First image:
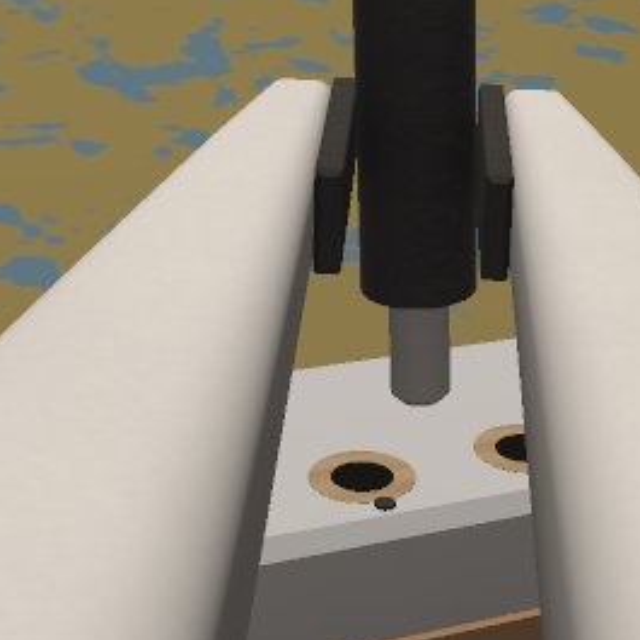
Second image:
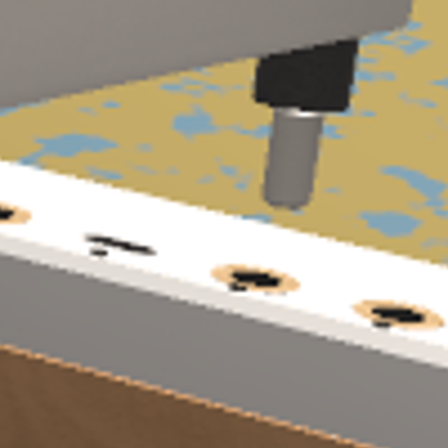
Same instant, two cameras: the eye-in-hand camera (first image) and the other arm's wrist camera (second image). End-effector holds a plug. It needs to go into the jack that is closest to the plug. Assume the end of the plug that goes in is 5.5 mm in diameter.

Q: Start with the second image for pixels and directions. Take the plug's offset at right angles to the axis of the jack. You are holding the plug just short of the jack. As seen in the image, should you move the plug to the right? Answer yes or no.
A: No
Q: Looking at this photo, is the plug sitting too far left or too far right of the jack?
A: It's sitting too far right.
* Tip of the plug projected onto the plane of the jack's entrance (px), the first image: [416, 494]
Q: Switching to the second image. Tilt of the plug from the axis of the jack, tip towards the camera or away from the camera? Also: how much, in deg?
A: Towards, 2°
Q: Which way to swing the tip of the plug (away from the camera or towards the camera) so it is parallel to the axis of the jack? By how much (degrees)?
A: Away, 2°
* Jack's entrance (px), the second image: [255, 278]
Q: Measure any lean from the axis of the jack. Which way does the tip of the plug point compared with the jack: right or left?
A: Right
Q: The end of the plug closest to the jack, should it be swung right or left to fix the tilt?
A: It should be swung left.
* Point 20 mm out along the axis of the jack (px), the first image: [368, 282]
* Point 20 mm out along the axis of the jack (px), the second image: [288, 101]
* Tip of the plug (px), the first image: [420, 397]
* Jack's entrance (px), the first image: [362, 476]
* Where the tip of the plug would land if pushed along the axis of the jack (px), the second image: [268, 294]
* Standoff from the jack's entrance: 10.1 mm
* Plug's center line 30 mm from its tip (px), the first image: [415, 83]
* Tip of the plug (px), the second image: [285, 205]
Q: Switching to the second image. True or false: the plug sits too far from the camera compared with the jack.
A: False
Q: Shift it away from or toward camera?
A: Away
